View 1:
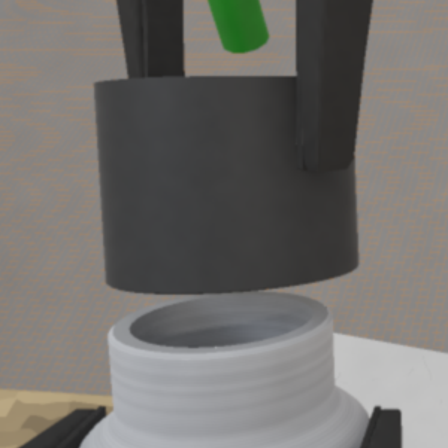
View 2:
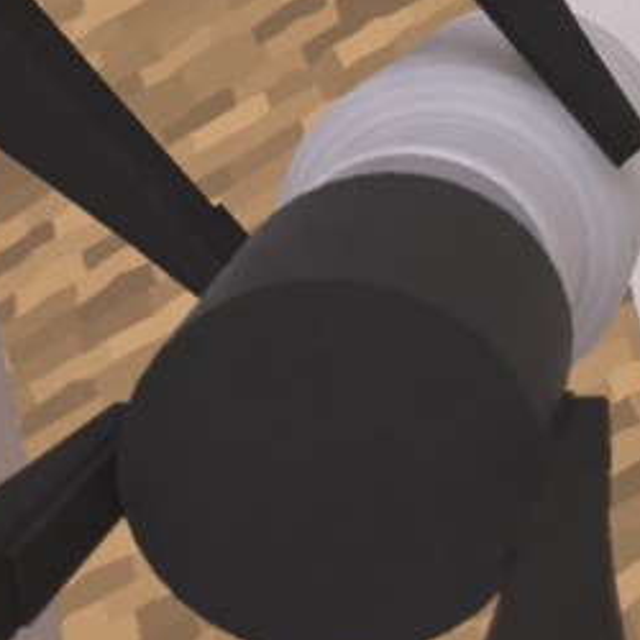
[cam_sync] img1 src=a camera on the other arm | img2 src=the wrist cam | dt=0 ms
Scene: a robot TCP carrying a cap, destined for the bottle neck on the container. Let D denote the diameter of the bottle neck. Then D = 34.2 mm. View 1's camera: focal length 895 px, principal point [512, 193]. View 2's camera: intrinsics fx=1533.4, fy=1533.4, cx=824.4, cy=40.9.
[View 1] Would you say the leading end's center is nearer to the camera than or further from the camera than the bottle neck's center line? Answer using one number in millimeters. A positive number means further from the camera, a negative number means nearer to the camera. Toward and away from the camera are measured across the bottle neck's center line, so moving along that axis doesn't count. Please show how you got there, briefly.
View 1: leading end at [237, 272], bottle neck at [223, 318]
View 2: leading end at [397, 336], bottle neck at [414, 291]
Let g be the gap along the axis, d the offset away from view 1's camera, and s the offset to the right in view 1
s ≈ 2.4 mm
In view 1 it looks 7.3 mm out along the axis: 0.96 g + 0.29 d = 7.3
In view 2 it looks 1.6 mm across the axis (right is positive): 1.0 d + 0.09 s = 1.6
Solving: g = 7.2 mm, d = 1.4 mm
Answer: 1.4
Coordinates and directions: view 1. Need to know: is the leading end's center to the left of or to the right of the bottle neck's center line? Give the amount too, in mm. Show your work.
Leading end at [237, 272], bottle neck at [223, 318]
Gap along the axis ≈ 7.2 mm
Pushed straight on, it lands at [239, 315]
Its miss has a component of 15.7 px to the right
Scale that way ≈ 6.5 px/mm
Offset = 15.7 / 6.5 = 2.4 mm
Answer: 2.4 mm right
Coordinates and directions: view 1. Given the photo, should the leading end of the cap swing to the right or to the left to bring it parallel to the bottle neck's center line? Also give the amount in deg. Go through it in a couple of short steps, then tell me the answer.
Leading end at [237, 272]
30 mm back along its center line: [228, 85]
If it were straight, that would be at [227, 85]
The difference has a component of 0.7 px to the right
At about 6.66 px/mm, that's 0.7 / 6.66 = 0.1 mm
Its tail end leans asin(0.1 / 30) = 0° that way
Answer: 0°
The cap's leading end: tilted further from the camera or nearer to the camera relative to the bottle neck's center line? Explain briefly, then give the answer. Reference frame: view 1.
If it were straight, the cap would be seen about 76° from end-on
It's seen about 81° from end-on
Its tail end leans 81 - 76 = 5° further from the camera, so its leading end points nearer to the camera
Answer: Nearer
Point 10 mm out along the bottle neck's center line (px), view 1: [220, 258]
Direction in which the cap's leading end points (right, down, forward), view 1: [0.02, 1.00, 0.08]
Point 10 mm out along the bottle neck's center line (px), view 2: [391, 322]
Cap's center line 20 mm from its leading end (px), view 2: [358, 421]
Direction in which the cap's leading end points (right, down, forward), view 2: [-0.08, -0.23, 0.97]
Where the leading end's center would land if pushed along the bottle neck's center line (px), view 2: [414, 313]
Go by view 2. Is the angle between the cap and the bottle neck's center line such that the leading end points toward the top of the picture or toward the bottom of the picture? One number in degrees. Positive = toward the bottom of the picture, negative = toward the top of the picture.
-3
